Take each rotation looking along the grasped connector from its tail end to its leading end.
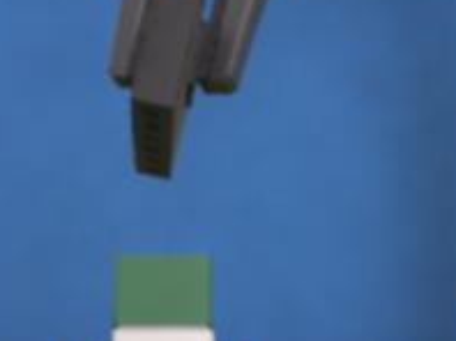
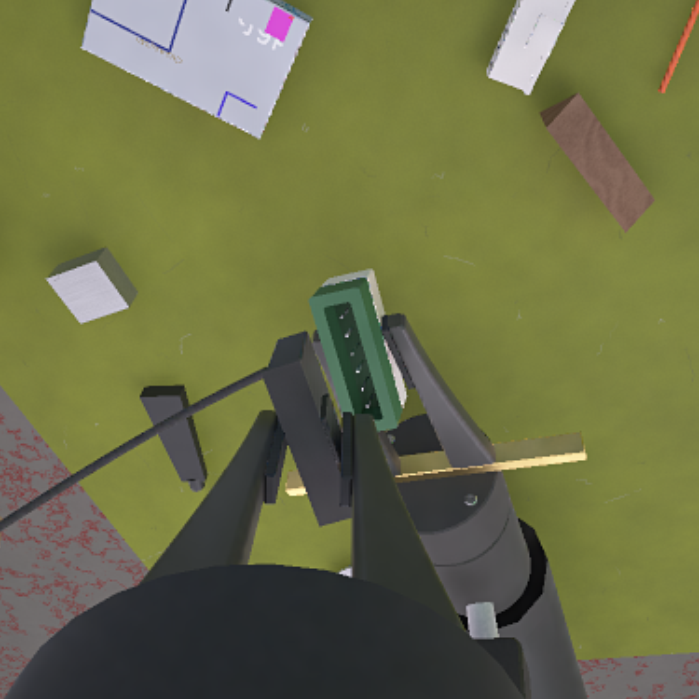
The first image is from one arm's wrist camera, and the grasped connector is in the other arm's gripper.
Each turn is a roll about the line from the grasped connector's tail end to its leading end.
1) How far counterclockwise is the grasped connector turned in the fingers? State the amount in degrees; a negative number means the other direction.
19.9
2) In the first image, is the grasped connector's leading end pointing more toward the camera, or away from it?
Toward
